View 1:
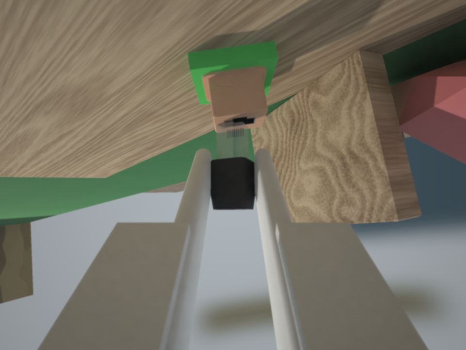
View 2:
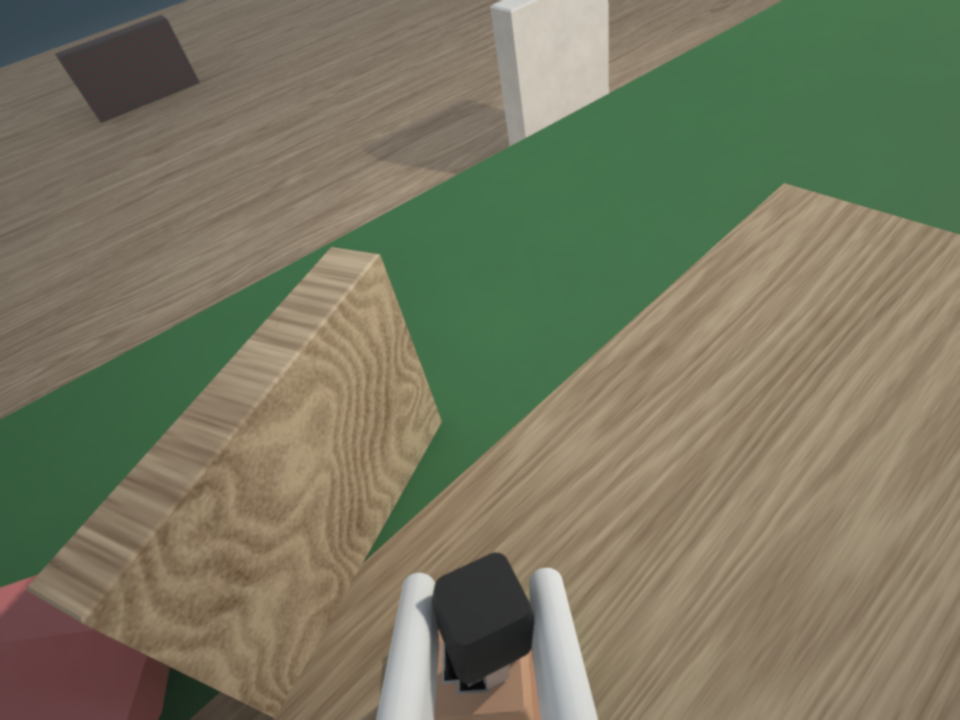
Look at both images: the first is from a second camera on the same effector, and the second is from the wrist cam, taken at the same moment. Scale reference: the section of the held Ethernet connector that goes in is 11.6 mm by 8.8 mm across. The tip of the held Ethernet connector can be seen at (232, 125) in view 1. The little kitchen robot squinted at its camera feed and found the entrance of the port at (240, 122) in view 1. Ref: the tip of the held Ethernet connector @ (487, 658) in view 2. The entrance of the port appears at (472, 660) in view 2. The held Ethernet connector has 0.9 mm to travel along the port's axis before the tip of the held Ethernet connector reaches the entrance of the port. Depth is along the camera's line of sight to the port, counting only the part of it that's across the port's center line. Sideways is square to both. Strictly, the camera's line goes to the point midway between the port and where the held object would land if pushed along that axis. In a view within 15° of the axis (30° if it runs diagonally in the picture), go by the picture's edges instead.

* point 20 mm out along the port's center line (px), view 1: (247, 169)
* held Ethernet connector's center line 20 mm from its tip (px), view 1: (232, 173)
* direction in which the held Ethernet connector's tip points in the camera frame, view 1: [-0.01, -0.99, 0.15]
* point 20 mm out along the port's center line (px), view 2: (453, 630)
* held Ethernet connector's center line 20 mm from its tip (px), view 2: (484, 625)
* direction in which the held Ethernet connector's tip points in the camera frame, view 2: [0.04, 0.68, 0.73]
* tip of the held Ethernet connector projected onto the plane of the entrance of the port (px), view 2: (487, 659)
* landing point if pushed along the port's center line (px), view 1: (231, 123)

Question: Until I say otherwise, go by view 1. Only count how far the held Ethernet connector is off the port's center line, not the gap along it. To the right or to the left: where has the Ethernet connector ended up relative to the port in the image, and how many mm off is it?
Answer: To the left, 3 mm

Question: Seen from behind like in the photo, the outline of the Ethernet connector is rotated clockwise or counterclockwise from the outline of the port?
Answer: counterclockwise

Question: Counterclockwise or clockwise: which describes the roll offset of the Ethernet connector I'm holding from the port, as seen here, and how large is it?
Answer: Counterclockwise, 23°.

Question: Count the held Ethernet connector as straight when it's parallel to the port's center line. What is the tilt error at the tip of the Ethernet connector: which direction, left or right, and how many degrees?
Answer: Right, 8°

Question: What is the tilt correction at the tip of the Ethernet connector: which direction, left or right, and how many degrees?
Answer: Left, 8°
